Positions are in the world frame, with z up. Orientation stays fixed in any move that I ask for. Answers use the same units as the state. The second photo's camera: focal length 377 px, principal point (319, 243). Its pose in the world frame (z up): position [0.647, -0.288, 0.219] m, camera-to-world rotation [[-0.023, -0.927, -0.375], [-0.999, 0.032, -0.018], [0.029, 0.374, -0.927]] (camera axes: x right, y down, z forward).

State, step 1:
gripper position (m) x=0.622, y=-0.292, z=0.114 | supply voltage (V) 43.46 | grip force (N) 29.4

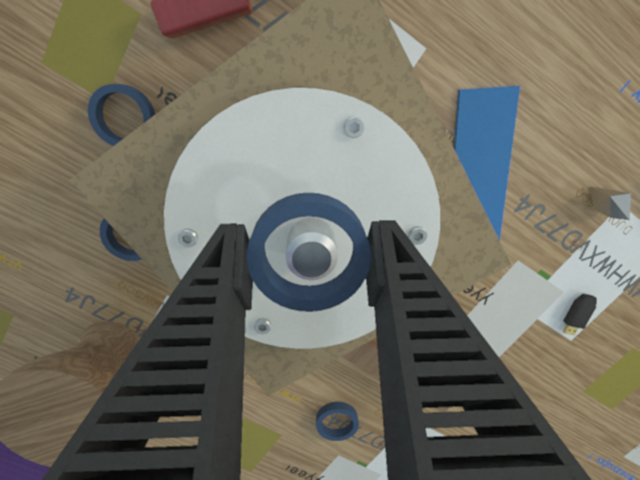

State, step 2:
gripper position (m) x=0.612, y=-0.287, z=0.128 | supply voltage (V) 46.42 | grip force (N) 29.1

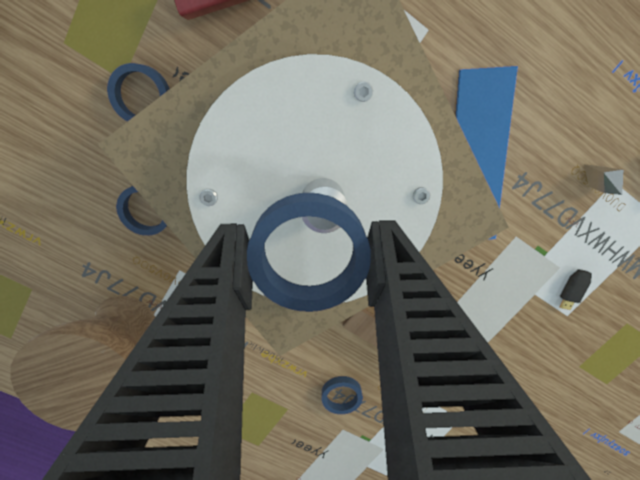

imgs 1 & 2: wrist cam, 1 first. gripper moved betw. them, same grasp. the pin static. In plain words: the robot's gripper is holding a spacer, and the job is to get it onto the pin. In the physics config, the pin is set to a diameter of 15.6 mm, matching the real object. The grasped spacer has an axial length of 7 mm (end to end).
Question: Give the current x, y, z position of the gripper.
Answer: x=0.612, y=-0.287, z=0.128
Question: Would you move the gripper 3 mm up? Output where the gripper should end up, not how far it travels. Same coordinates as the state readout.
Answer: x=0.612, y=-0.287, z=0.131
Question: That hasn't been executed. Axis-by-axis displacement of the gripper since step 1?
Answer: x=-0.010, y=0.005, z=0.014
